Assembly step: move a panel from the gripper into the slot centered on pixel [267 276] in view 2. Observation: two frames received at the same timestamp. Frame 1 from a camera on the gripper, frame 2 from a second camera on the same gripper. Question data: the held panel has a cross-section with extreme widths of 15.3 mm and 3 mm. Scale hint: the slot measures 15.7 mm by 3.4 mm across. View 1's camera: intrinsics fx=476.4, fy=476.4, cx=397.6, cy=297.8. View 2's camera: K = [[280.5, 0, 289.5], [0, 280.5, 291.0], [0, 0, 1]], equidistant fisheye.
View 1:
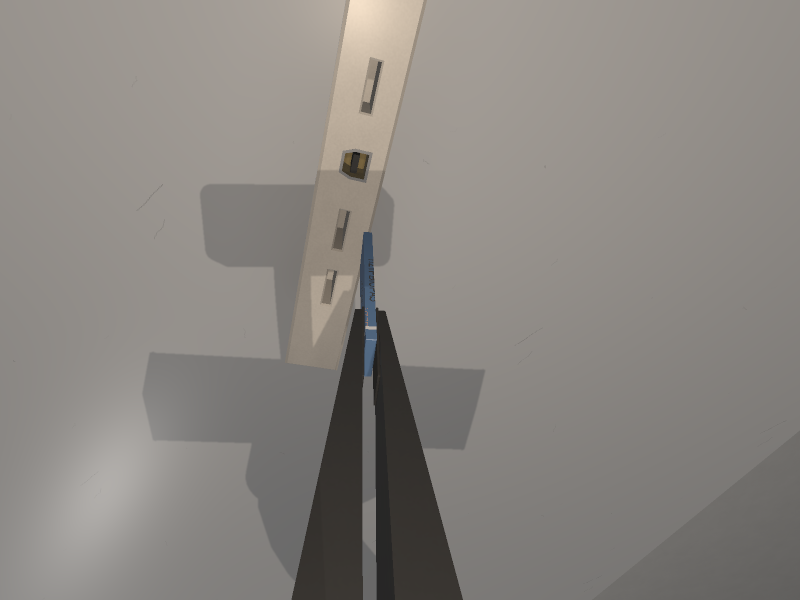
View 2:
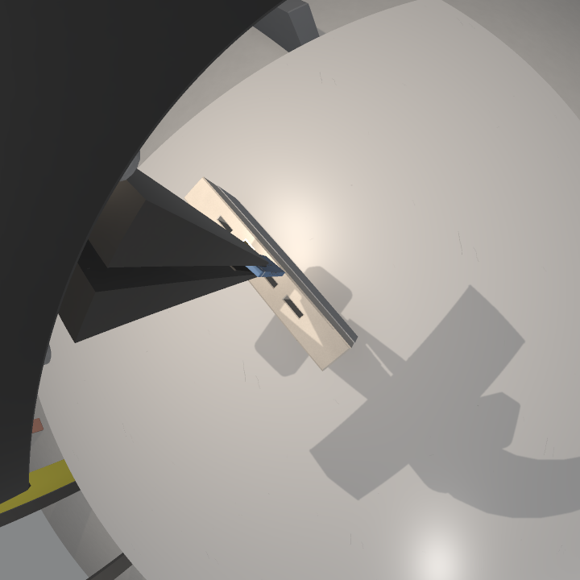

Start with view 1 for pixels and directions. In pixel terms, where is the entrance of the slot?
(341, 230)
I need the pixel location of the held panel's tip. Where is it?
(365, 249)
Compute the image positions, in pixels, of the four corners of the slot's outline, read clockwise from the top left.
(340, 210), (349, 212), (341, 250), (332, 248)
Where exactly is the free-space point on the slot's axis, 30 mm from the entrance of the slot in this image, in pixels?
(338, 269)
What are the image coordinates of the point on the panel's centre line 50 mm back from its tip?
(368, 354)
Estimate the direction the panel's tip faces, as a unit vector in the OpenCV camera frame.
[-0.07, -0.66, 0.75]
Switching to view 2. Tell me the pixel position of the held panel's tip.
(274, 266)
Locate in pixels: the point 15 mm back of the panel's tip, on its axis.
(268, 265)
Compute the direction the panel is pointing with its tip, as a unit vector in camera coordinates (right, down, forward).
[0.17, -0.06, 0.98]
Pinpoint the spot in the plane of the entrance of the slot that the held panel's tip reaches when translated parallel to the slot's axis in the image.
(279, 267)
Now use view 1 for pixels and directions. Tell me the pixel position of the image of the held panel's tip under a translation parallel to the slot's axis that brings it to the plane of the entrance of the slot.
(365, 238)
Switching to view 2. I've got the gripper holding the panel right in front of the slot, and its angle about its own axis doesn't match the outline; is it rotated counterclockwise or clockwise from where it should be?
It's rotated 7° counterclockwise from where it should be.
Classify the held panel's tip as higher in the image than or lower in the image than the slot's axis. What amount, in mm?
Higher, 7.3 mm
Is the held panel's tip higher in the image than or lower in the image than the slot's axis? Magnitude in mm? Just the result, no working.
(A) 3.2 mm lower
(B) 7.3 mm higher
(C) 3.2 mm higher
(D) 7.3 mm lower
B
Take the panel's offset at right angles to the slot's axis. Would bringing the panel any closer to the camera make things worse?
Yes
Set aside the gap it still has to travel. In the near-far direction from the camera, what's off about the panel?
It's too near the camera.
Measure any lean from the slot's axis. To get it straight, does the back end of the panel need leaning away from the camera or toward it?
Away from the camera
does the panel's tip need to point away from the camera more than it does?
no
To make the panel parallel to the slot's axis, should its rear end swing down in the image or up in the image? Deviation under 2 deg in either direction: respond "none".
Up
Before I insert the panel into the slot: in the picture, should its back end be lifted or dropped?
Lifted
